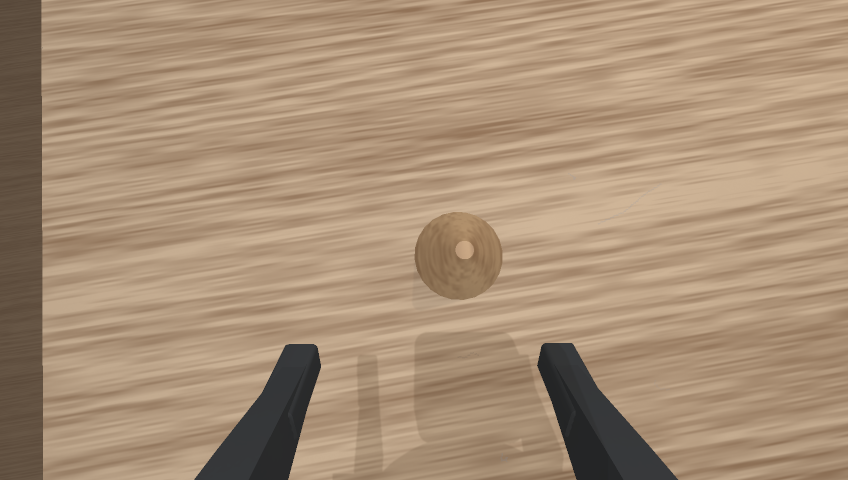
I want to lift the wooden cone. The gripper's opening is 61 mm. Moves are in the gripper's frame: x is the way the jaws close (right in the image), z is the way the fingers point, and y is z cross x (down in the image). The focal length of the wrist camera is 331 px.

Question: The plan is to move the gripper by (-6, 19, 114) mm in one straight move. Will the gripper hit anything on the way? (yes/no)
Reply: yes

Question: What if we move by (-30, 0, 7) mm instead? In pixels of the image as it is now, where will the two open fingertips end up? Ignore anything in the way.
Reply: (226, 337) and (431, 336)

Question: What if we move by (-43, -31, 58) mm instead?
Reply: (240, 184) and (396, 184)

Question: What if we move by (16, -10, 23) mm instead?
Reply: (384, 278) and (570, 278)

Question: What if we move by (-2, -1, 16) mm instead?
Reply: (325, 315) and (516, 314)
